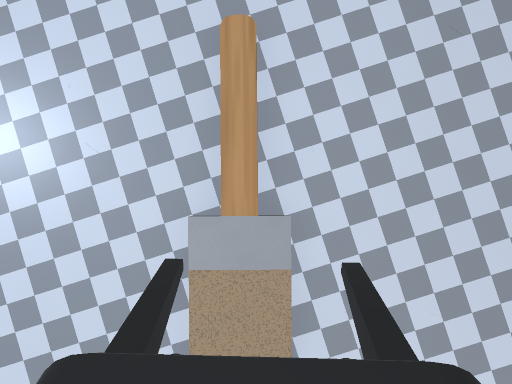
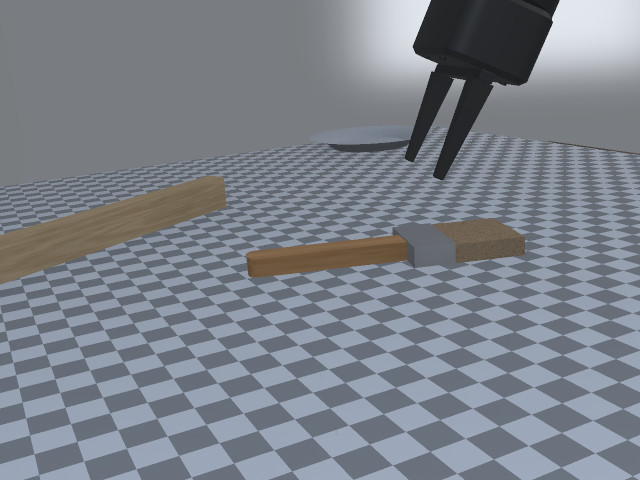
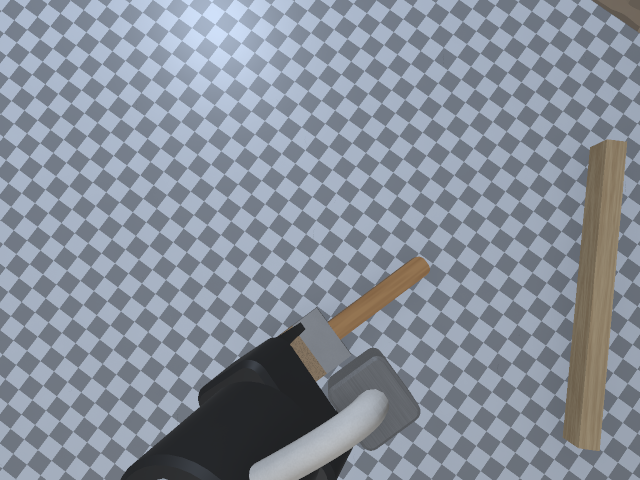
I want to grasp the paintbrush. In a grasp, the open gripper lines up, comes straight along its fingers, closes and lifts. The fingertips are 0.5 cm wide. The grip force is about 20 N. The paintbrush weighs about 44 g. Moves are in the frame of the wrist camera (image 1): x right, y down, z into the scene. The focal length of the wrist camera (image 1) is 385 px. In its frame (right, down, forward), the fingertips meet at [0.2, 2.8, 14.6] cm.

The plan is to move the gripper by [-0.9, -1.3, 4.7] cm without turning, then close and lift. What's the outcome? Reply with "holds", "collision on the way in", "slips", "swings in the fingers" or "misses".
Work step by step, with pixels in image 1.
Open fingertips: [182, 220] and [301, 223]
Their height above the table: 0.7 cm
Way in: clear.
The fingers overlap it by 0.8 cm from their tips.
Width at the pads: 4.9 cm
Once gripped, the pads press on it head-on.
Weight: about 44 g
Center of mass: [240, 222]
The pads can hold that.
Answer: holds

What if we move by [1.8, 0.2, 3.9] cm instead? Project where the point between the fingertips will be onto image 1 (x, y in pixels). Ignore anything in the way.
[298, 254]

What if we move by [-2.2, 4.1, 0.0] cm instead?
[203, 372]

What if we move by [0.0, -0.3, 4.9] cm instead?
[260, 240]

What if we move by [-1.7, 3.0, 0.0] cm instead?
[217, 344]
